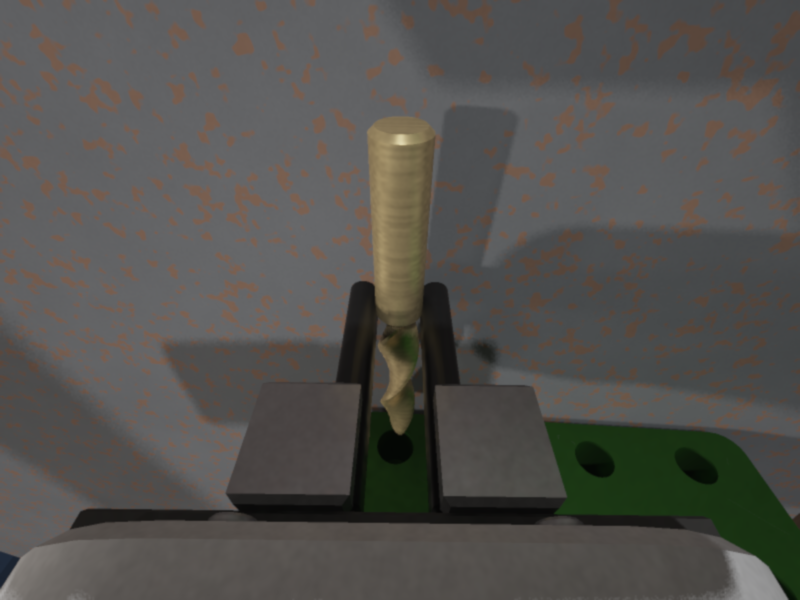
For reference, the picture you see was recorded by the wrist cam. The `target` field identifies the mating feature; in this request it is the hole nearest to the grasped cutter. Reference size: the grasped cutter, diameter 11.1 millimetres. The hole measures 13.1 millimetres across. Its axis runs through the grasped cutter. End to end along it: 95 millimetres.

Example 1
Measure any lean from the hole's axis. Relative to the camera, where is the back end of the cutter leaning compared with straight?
Toward the camera

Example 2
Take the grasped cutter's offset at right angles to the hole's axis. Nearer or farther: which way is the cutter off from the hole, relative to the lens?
Farther

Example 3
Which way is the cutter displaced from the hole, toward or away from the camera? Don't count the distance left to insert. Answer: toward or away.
away
